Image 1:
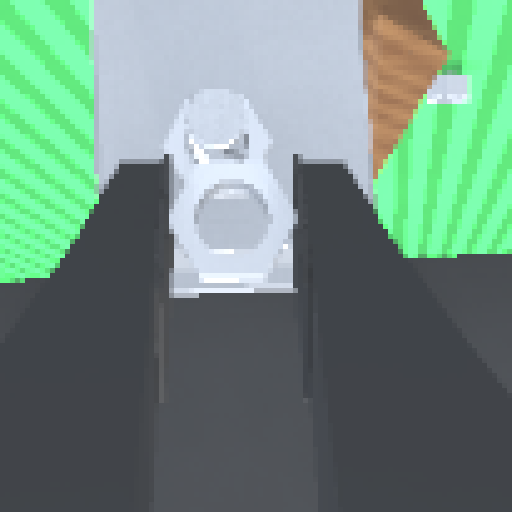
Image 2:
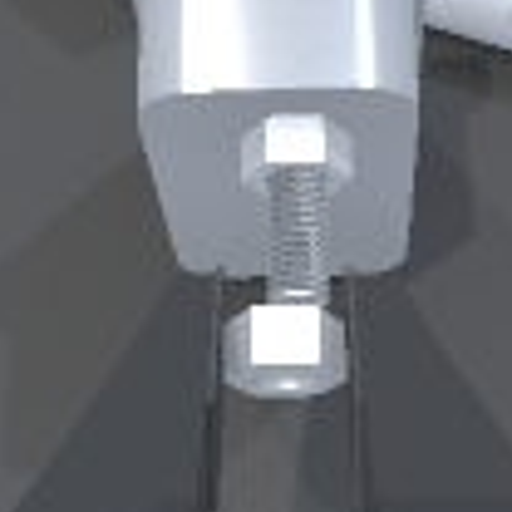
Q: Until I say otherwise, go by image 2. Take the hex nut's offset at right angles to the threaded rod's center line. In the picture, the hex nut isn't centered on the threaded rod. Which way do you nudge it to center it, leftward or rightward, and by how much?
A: Rightward, 1.3 mm

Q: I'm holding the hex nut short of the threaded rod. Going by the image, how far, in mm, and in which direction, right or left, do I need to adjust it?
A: 1.3 mm, right

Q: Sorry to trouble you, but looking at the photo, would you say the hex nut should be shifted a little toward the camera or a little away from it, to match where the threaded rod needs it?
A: away

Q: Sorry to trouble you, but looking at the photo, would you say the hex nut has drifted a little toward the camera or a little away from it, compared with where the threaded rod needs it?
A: toward
